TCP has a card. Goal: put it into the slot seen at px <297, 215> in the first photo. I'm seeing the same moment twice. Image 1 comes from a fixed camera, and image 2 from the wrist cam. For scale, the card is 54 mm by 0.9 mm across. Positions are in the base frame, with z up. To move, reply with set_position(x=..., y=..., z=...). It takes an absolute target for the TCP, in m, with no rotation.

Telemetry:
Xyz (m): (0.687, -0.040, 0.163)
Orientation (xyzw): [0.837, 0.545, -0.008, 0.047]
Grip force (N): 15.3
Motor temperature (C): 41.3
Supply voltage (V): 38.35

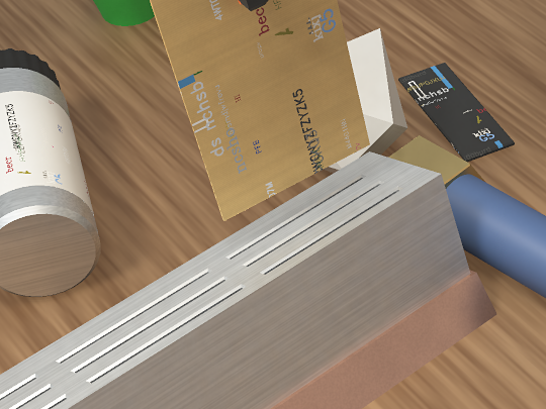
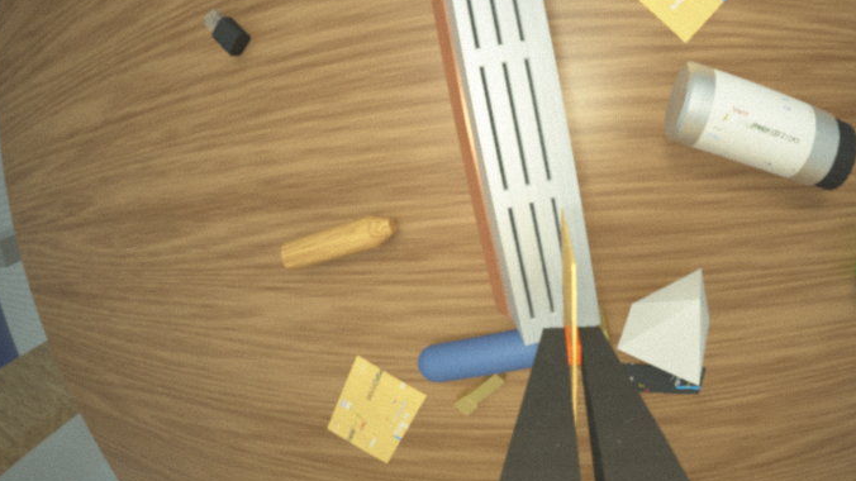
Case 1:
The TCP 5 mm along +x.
set_position(x=0.692, y=-0.040, z=0.163)
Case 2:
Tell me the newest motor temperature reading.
41.3 C
